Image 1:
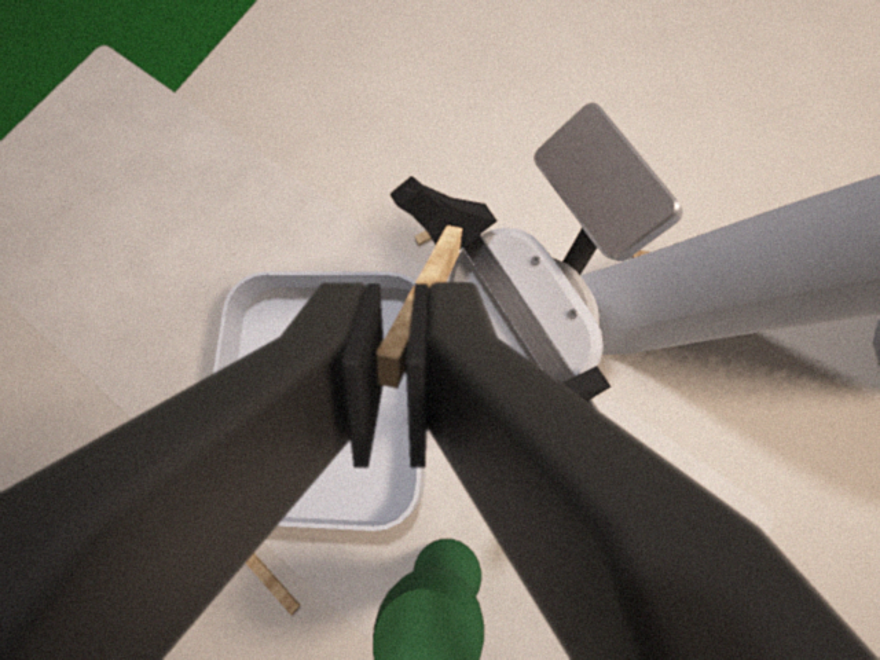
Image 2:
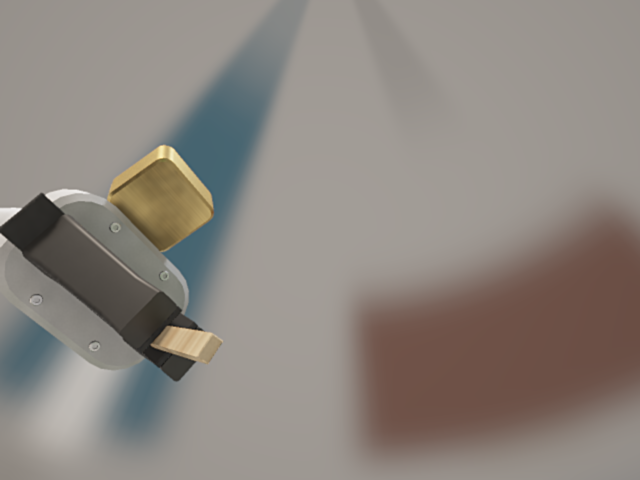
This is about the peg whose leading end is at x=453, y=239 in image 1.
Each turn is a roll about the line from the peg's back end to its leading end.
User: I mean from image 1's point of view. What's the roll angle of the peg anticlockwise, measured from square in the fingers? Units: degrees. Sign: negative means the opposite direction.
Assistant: -5.2

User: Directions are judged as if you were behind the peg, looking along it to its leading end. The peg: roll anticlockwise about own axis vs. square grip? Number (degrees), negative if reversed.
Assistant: -5.2

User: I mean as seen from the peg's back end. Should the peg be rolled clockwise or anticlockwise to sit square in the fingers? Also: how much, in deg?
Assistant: Anticlockwise, 5.2°
